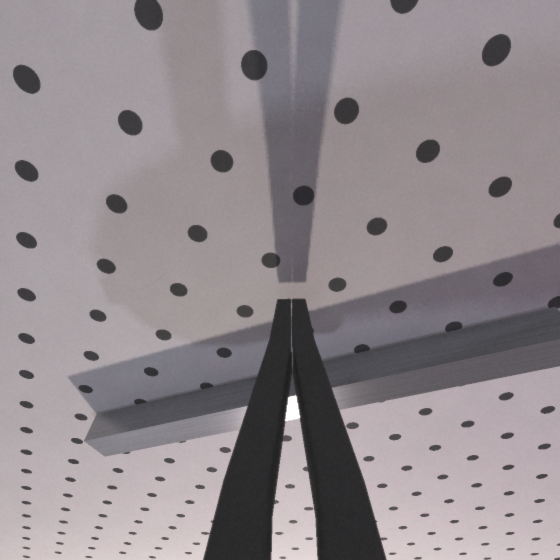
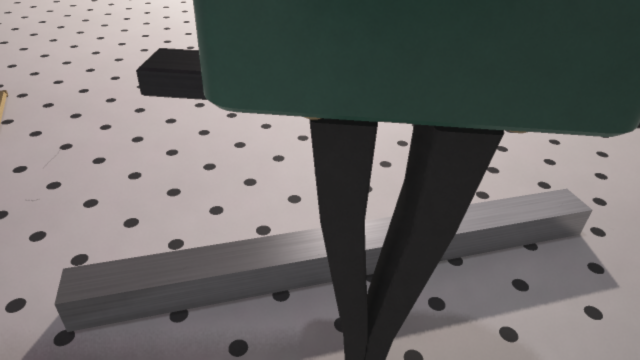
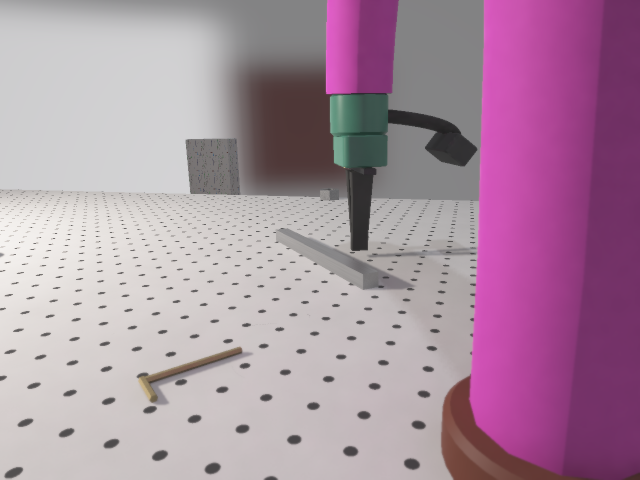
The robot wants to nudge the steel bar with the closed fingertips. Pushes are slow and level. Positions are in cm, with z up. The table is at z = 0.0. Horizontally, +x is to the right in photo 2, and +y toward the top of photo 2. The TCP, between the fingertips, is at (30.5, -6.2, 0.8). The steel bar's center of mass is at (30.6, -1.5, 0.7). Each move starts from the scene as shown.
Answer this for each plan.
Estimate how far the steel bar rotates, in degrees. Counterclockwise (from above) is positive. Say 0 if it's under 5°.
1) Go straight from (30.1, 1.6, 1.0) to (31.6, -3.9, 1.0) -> -20
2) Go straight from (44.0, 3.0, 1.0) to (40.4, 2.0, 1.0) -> 0
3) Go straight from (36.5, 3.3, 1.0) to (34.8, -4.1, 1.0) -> -28
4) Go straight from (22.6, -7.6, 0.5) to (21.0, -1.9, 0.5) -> -16
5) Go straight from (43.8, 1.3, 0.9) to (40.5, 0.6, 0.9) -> 0
